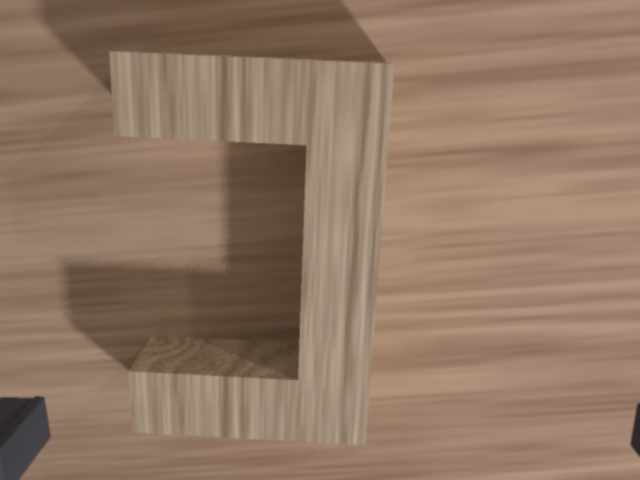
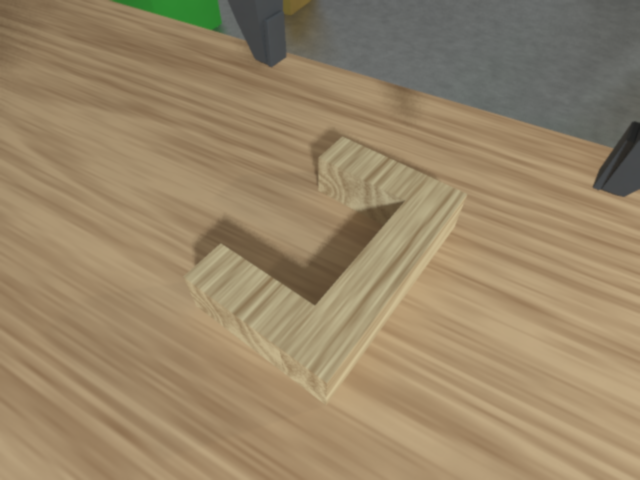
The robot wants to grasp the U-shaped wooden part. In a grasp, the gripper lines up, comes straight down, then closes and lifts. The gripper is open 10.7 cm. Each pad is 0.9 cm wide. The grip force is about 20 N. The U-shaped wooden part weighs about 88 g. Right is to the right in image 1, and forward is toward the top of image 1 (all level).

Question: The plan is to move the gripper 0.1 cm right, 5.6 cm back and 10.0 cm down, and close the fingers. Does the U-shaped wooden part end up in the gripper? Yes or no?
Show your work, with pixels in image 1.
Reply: Open fingertips: (194, 390) and (483, 394)
Their height above the table: 0.5 cm
Way in: a finger hits the U-shaped wooden part at (175, 434).
Answer: No

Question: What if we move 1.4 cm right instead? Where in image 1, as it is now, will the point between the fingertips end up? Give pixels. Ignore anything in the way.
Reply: (412, 420)

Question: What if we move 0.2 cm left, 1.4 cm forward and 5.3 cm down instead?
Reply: (331, 254)
